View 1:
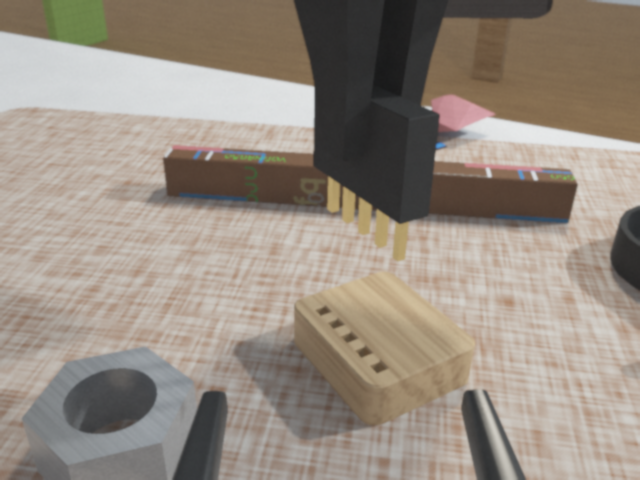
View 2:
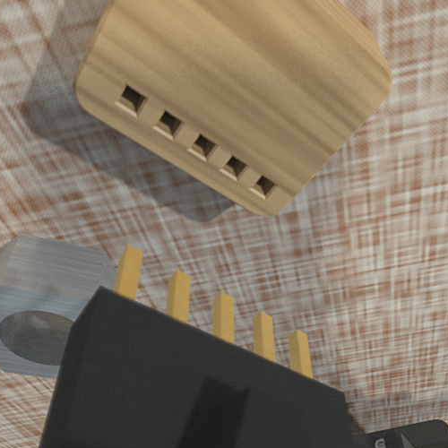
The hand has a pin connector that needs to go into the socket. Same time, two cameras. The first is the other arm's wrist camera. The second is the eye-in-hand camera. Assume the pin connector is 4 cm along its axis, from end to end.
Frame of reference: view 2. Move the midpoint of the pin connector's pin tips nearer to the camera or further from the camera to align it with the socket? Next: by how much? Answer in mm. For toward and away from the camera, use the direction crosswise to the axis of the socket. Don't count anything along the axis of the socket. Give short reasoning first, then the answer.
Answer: View 2: leading end at (223, 298), socket at (202, 147)
View 1: leading end at (363, 232), socket at (348, 336)
Let g be the gap along the axis, d the offset away from view 2's camera, and s the offset to the right in view 2
s ≈ 4.1 mm
In view 2 it looks 22.5 mm out along the axis: 0.5 g + 0.87 d - 0.03 s = 22.5
In view 1 it looks 28.8 mm out along the axis: 0.77 g - 0.58 d - 0.24 s = 28.8
Solving: g = 40.7 mm, d = 2.6 mm
=> nearer, 2.6 mm
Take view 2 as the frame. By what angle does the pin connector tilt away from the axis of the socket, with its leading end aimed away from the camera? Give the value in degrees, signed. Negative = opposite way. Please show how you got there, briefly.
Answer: Leading end at (223, 298)
10 mm back along its center line: (223, 345)
If it were straight, that would be at (223, 346)
The difference has a component of 1.0 px nearer to the camera
At about 4.15 px/mm, that's 1.0 / 4.15 = 0.2 mm
Its tail end leans asin(0.2 / 10) = 1° that way, so its leading end points further from the camera
=> 1
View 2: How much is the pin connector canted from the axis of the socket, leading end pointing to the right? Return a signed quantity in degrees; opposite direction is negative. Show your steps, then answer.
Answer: Leading end at (223, 298)
10 mm back along its center line: (223, 345)
If it were straight, that would be at (223, 346)
The difference has a component of 0.5 px to the left
At about 6.71 px/mm, that's 0.5 / 6.71 = 0.1 mm
Its tail end leans asin(0.1 / 10) = 1° that way, so its leading end points to the right
=> 1
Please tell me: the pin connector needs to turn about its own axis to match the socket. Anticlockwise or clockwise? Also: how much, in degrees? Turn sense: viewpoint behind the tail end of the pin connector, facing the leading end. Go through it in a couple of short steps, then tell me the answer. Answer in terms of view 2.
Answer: Across its leading end, its midline runs from (124, 250) to (302, 337)
Matched to the socket, that would run from (124, 250) to (302, 337)
So it's rolled about 0°
=> 0 deg
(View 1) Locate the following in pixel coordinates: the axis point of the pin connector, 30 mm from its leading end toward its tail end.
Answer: (369, 129)
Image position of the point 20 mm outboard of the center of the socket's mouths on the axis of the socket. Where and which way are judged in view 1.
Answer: (351, 284)
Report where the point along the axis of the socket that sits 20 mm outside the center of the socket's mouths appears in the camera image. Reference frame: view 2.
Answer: (200, 205)
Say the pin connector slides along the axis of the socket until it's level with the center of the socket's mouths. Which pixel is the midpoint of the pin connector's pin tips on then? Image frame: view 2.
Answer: (222, 161)
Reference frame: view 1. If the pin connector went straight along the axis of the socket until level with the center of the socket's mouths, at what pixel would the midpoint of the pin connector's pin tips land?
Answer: (357, 345)
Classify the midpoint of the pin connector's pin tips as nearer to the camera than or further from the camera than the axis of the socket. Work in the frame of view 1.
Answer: nearer
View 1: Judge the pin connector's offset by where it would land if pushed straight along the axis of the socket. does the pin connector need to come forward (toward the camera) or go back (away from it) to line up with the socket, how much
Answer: back, 4.2 mm
